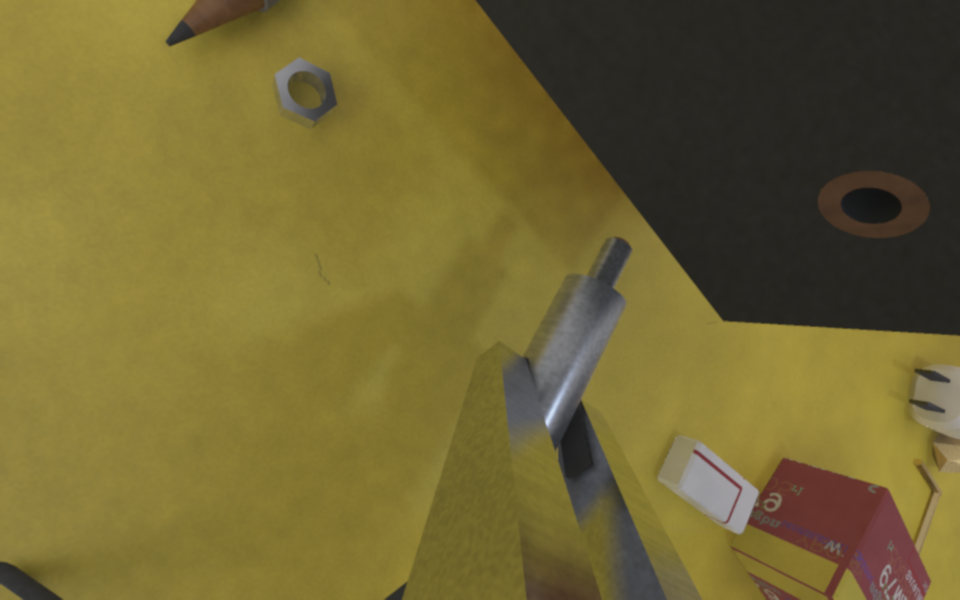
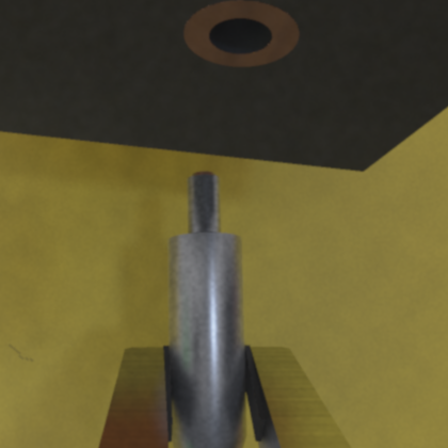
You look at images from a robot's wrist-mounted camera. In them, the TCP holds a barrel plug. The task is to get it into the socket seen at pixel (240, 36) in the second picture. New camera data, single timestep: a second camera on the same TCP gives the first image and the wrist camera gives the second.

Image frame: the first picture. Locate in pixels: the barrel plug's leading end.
[620, 242]

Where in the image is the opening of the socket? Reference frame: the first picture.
[870, 206]

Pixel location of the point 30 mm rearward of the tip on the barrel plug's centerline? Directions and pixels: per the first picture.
[547, 385]

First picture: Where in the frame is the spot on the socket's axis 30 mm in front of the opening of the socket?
[761, 428]

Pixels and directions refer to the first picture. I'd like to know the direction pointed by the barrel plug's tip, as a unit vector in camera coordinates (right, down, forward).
[0.48, -0.84, 0.23]

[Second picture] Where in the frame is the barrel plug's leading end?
[203, 174]

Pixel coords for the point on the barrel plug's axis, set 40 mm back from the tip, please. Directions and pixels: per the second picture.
[207, 420]

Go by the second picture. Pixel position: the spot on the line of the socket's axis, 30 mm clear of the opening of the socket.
[205, 368]

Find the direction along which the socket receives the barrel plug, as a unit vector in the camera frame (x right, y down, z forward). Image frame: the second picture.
[0.12, -0.99, 0.11]

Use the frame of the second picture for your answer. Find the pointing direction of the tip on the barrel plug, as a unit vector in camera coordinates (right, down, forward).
[0.00, -0.99, 0.12]

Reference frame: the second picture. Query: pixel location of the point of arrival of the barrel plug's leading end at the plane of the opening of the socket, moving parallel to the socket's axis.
[203, 172]

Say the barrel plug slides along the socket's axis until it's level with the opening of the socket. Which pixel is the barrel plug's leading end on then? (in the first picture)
[621, 241]

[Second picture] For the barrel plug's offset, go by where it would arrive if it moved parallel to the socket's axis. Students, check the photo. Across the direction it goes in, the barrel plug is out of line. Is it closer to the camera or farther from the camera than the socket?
Farther

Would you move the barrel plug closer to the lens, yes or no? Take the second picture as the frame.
Yes

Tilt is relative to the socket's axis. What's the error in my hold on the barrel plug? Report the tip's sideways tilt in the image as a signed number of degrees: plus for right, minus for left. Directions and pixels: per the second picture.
-7°

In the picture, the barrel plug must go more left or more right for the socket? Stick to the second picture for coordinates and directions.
More right

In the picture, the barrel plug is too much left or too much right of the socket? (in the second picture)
Too much left
